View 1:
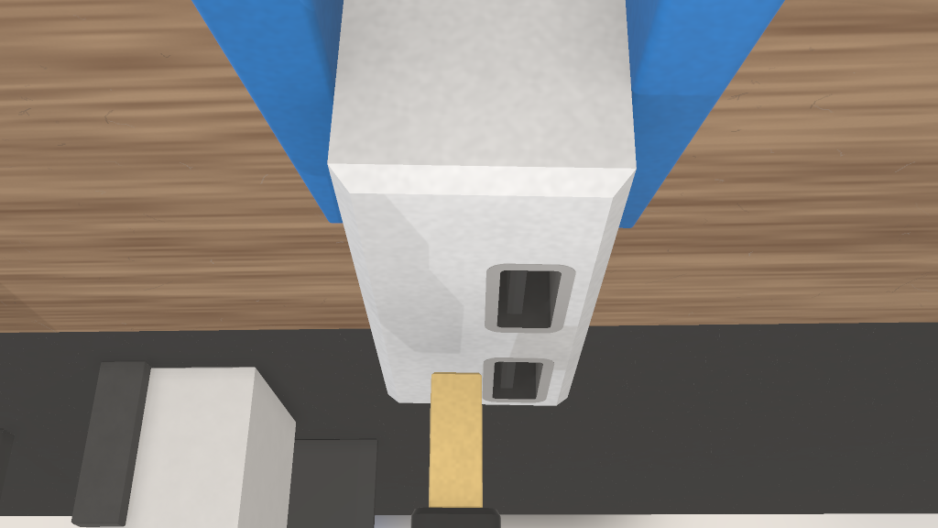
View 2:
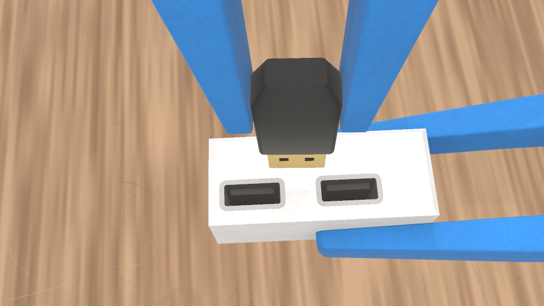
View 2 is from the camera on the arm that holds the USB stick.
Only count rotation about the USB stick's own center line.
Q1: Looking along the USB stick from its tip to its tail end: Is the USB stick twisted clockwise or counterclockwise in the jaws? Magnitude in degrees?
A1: 0.0 degrees
